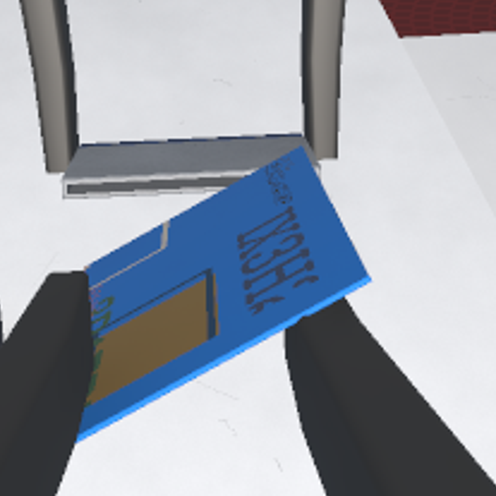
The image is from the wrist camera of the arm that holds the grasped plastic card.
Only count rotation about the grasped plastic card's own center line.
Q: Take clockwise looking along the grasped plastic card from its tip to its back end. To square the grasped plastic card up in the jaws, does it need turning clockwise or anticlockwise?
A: anticlockwise

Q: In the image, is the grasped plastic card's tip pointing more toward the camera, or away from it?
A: away
